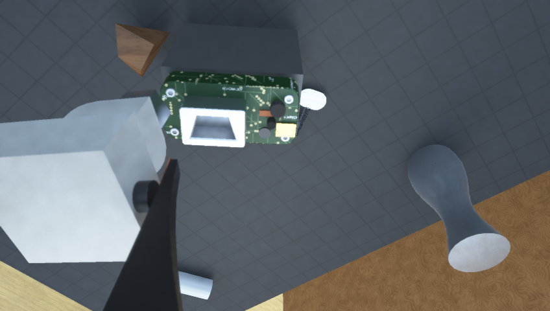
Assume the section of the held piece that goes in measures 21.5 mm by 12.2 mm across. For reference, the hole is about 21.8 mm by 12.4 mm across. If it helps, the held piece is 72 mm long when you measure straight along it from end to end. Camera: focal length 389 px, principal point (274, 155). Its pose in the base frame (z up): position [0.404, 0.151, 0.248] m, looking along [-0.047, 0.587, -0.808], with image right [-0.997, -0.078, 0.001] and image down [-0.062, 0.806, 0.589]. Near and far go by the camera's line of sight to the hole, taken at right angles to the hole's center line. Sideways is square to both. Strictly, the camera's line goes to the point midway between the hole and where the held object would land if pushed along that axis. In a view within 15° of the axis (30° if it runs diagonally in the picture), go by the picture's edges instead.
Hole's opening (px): (213, 128)
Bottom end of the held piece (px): (145, 102)
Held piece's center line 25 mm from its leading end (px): (123, 131)
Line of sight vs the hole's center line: 33 degrees
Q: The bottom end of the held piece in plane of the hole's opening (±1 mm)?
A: Yes
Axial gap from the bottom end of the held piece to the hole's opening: 1 mm
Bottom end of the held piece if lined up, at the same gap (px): (212, 129)
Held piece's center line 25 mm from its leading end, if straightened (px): (128, 131)
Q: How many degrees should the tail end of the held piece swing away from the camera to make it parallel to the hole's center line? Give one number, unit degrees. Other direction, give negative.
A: -2
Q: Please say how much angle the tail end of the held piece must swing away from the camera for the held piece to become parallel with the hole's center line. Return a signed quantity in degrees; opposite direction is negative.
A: -2
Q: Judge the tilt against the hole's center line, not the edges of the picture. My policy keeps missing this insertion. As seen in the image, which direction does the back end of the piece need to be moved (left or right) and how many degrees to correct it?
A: Right, 5 degrees
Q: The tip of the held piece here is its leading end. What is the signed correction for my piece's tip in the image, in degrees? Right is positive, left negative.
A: -5°
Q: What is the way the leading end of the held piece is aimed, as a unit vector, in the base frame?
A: [-0.09, -0.01, -1.00]
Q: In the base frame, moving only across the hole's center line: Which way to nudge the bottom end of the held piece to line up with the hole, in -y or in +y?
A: +y
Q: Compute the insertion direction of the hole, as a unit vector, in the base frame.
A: [0.00, 0.00, -1.00]
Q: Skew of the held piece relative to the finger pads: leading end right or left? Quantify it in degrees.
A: Right, 5 degrees
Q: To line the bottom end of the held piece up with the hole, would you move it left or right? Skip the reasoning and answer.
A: Right
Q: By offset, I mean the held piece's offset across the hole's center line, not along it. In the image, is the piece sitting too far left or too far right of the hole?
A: Left
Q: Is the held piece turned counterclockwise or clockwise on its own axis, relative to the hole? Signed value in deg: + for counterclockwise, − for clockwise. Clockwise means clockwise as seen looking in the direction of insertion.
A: 11
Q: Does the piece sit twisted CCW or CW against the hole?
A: It sits twisted 11° CCW.
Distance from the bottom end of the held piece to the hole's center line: 33 mm
